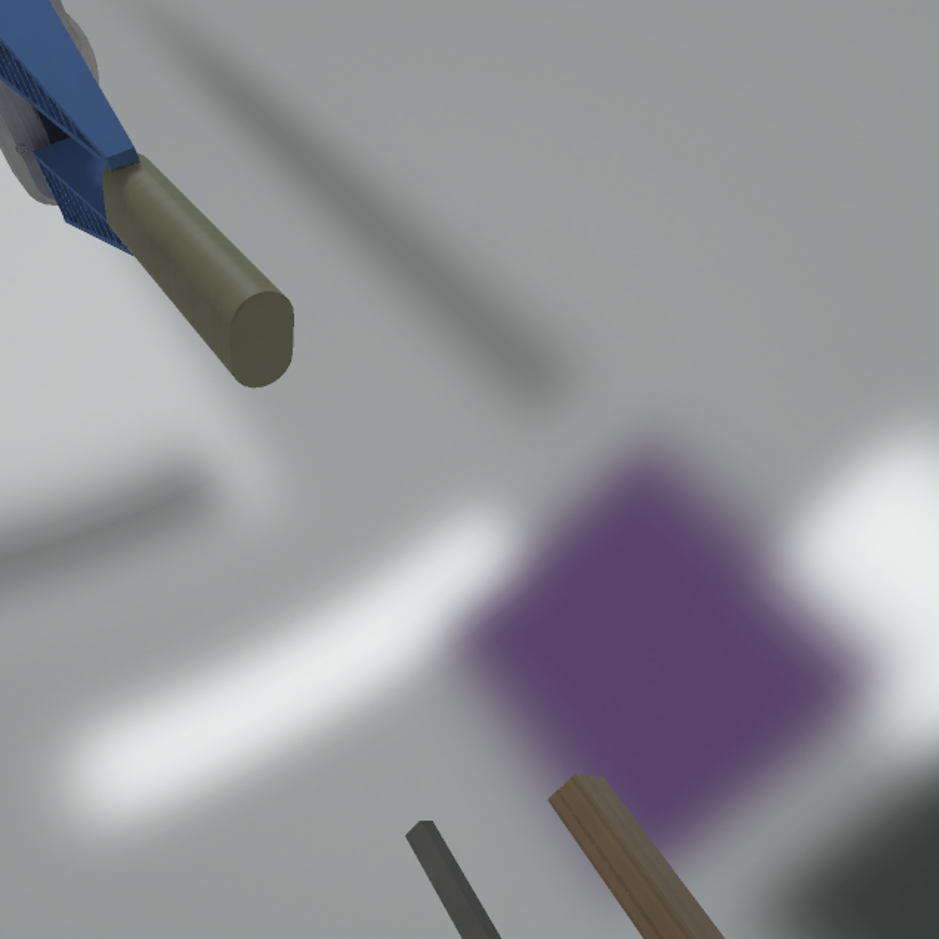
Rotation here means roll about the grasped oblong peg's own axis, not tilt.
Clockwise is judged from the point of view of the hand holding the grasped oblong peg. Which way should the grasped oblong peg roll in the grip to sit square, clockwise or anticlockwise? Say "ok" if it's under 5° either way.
clockwise

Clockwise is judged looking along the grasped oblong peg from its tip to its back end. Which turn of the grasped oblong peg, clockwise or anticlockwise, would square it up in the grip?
anticlockwise

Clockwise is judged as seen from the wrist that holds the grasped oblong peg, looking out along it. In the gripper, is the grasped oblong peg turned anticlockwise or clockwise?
anticlockwise

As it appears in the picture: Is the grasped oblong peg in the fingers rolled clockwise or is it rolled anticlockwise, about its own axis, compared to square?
clockwise
